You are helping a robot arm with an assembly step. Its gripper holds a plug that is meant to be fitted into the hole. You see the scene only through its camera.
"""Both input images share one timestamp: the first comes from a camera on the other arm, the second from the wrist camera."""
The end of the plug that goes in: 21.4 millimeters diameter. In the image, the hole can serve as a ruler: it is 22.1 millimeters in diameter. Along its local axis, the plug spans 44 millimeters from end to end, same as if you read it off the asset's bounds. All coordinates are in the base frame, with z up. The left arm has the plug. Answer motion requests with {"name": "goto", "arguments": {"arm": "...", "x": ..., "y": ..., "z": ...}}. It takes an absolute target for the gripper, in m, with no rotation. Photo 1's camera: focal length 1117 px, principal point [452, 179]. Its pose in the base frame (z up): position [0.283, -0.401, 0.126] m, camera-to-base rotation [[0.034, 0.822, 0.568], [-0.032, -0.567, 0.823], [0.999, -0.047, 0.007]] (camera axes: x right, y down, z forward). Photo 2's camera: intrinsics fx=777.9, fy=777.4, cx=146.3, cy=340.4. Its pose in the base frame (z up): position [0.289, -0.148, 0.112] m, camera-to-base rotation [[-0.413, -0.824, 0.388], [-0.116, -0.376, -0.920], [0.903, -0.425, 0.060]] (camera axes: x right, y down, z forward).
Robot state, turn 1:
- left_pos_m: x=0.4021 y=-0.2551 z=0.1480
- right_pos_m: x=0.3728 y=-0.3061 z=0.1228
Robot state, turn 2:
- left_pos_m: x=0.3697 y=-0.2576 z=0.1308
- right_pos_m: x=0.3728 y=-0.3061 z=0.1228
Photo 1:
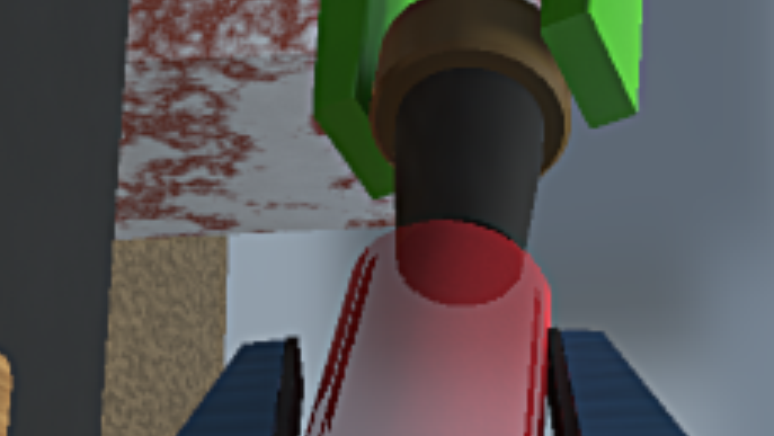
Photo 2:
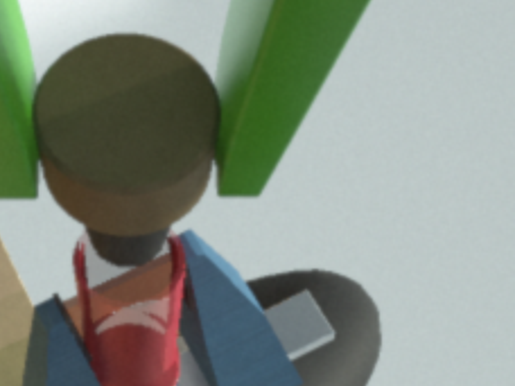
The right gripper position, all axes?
x=0.3728 y=-0.3061 z=0.1228
